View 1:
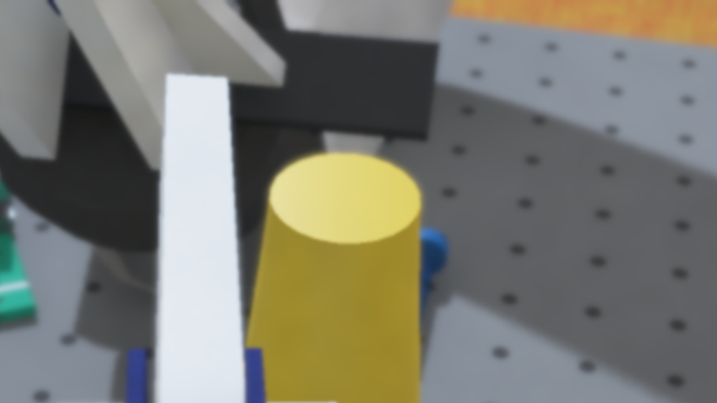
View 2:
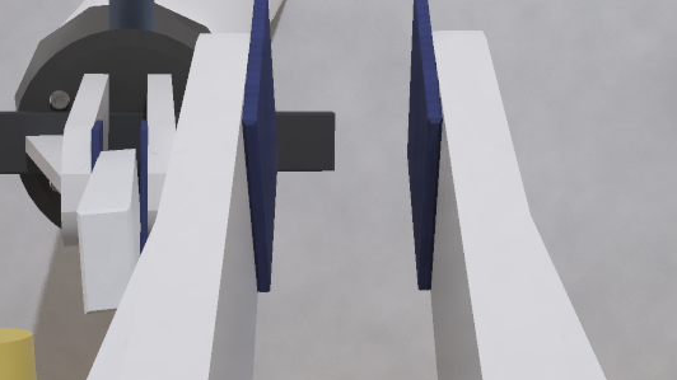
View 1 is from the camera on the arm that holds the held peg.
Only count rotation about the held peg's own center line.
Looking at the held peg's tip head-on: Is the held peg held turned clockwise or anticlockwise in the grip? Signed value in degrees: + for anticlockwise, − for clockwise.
+4.6

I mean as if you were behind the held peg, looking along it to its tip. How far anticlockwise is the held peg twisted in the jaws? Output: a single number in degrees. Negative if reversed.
-4.6

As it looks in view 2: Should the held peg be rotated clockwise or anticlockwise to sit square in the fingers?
Clockwise

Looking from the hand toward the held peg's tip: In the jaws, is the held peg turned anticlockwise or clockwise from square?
Clockwise
